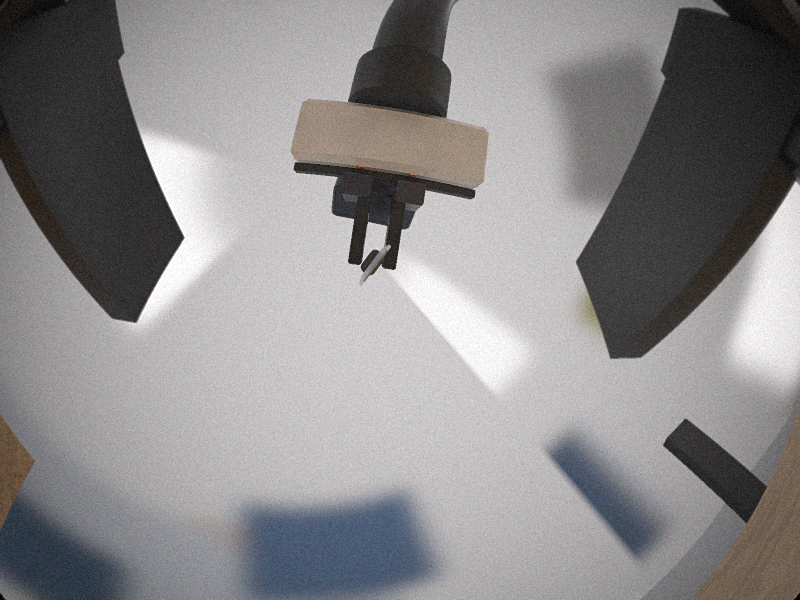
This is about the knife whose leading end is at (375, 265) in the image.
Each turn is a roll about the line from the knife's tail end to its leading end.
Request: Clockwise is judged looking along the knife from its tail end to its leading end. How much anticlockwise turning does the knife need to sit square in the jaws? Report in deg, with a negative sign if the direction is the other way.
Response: -29
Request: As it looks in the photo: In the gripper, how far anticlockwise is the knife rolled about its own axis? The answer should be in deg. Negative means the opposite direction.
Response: -29
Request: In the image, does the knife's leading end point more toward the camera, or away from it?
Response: Toward
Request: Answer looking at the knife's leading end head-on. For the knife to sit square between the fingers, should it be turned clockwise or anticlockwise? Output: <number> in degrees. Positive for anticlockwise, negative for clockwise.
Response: 29
